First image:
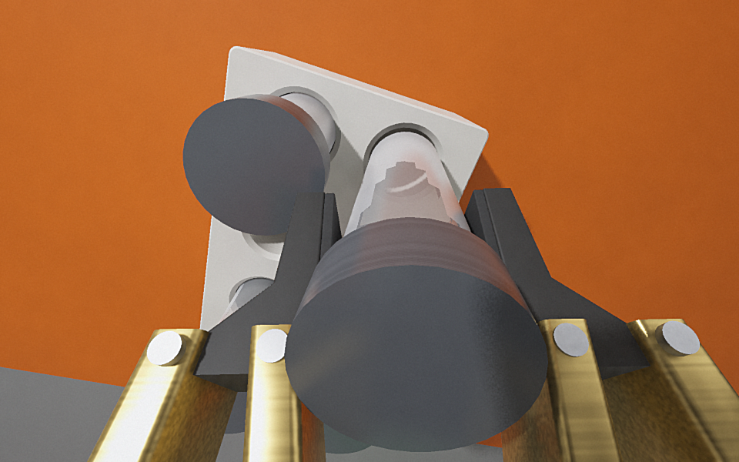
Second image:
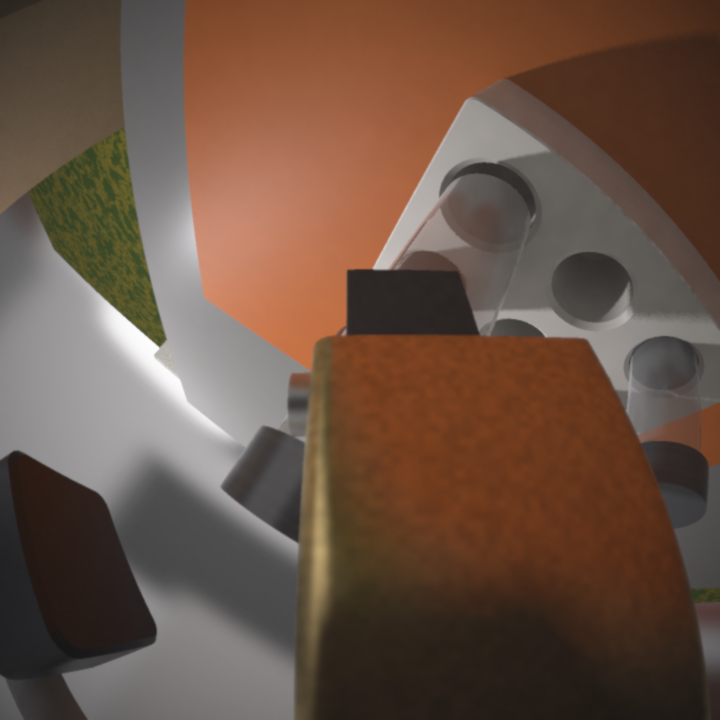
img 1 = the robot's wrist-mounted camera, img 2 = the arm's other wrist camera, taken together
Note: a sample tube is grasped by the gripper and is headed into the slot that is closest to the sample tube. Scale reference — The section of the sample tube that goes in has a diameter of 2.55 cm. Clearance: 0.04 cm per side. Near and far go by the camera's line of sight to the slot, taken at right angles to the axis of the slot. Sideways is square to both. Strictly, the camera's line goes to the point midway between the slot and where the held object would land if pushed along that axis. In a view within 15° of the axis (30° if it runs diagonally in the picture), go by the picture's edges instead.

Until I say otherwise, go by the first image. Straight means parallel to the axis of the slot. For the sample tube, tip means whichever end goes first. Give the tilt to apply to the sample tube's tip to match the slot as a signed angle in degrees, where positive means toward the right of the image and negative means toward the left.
-5°
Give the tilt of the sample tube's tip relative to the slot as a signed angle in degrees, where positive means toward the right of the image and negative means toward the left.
+5°
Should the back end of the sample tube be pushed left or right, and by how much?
Right, 5°
